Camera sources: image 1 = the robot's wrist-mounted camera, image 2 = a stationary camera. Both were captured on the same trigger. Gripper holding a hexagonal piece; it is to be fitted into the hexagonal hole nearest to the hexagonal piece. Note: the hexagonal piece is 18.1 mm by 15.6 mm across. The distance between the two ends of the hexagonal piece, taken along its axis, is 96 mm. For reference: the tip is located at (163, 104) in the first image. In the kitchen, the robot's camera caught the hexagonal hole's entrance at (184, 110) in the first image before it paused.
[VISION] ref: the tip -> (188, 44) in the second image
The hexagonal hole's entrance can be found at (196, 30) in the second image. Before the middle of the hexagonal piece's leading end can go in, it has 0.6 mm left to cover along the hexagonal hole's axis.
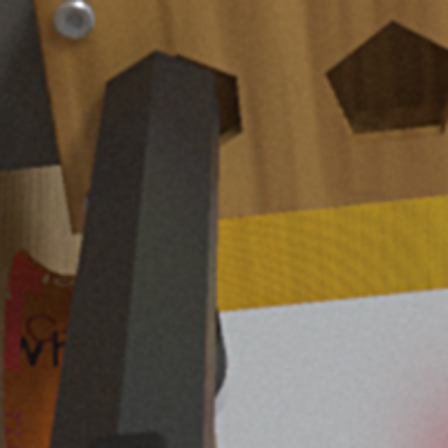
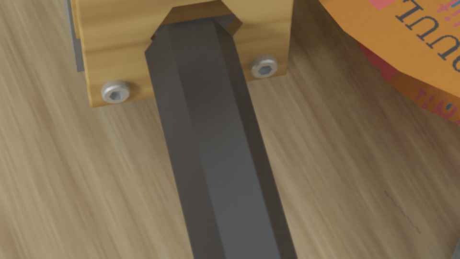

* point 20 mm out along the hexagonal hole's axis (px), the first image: (189, 183)
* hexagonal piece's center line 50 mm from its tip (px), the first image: (145, 317)
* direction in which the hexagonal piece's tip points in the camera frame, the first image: [0.05, -0.41, 0.91]
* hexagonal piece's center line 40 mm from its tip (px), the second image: (235, 219)
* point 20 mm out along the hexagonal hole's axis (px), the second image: (219, 110)
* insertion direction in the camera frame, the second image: [-0.23, -0.80, 0.56]
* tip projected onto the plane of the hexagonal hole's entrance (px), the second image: (188, 42)
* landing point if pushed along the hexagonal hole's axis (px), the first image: (163, 102)
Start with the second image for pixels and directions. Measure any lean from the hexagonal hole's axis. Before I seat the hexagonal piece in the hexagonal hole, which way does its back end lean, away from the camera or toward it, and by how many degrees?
Away from the camera, by 3 degrees.
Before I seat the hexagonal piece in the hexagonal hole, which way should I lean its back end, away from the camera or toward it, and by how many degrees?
Toward the camera, by 3 degrees.
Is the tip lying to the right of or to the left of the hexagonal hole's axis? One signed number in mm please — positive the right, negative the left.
-2.3
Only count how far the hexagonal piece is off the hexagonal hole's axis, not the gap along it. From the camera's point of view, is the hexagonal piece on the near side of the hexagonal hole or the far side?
The far side.
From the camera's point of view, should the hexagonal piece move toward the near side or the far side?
Toward the near side.
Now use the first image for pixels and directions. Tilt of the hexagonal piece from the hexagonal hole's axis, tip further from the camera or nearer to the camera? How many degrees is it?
nearer, 1°
